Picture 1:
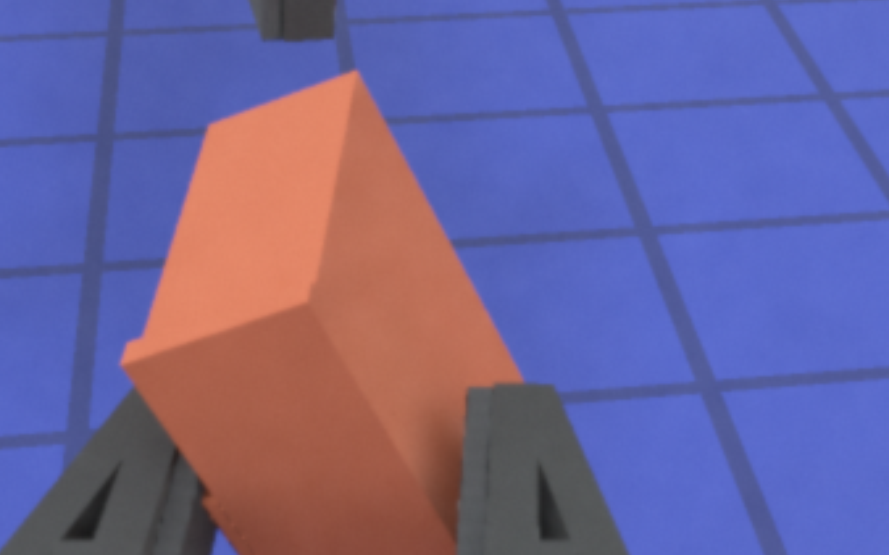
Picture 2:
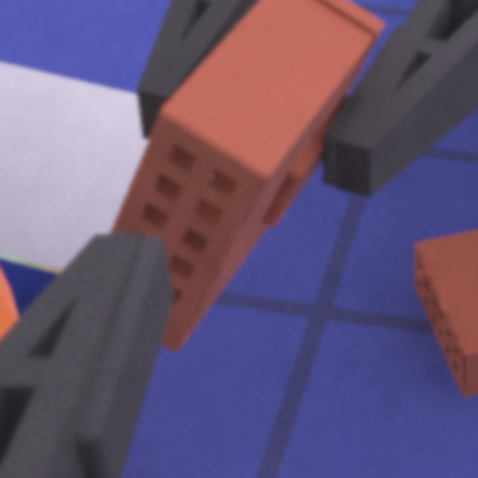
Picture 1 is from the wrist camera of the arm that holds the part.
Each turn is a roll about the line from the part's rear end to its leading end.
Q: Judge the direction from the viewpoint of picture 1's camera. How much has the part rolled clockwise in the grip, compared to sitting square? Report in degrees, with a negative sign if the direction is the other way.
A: -22.4

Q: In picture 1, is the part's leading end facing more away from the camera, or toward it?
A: away

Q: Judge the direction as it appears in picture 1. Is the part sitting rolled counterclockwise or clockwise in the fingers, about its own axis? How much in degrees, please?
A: 22.4° counterclockwise

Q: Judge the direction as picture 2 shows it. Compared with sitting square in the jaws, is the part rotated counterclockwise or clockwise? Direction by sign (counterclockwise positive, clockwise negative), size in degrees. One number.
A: -22.4
